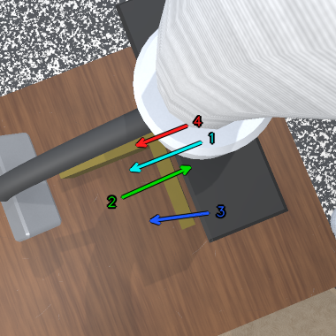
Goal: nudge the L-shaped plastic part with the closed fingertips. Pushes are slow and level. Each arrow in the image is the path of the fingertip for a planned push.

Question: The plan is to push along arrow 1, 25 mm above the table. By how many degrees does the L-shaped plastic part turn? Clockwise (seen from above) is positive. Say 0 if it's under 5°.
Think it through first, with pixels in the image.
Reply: The push goes from (200, 142) to (131, 169).
In the image, it goes mostly left.
The center of mass is at (140, 166).
The push's line passes through the center of mass.
Pushing left, through the center of mass, slides it with almost no turn.
Answer: 0
